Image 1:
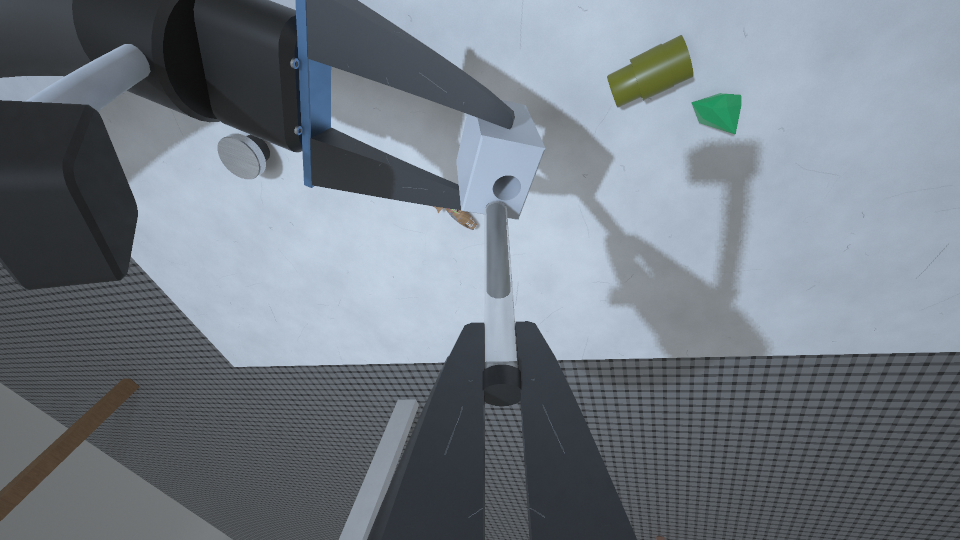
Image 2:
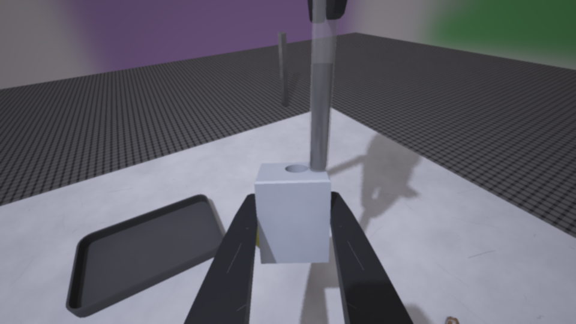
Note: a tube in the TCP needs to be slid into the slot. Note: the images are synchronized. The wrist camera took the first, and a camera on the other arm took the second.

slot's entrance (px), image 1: x=506, y=188
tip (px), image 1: x=495, y=209
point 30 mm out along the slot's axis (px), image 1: x=516, y=224
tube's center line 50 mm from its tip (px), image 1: x=498, y=277
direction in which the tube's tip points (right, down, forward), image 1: [0.01, -0.68, 0.73]
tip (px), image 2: x=318, y=168
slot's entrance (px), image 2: x=296, y=168
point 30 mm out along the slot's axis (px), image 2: x=295, y=118
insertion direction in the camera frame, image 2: [0.03, 0.94, 0.33]
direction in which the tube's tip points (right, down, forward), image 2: [0.01, 0.91, 0.42]
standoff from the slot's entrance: 1 mm
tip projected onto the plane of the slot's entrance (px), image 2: x=318, y=169
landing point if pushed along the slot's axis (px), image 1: x=495, y=208
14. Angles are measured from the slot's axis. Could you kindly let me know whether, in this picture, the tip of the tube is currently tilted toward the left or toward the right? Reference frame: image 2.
The tip is tilted toward the left.
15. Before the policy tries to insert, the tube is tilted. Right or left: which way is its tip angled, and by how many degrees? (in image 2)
Left, 2 degrees
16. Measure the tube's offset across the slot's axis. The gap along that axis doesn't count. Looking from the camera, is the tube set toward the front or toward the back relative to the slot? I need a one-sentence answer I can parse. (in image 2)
It is set toward the front.
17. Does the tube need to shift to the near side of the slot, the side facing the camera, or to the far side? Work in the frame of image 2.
far
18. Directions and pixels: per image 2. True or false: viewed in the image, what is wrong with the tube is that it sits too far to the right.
True
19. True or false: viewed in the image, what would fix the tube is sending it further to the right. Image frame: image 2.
False
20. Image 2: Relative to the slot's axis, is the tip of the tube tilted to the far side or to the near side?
far side
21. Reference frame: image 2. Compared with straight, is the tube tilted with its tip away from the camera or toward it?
It's tilted with its tip away from the camera.
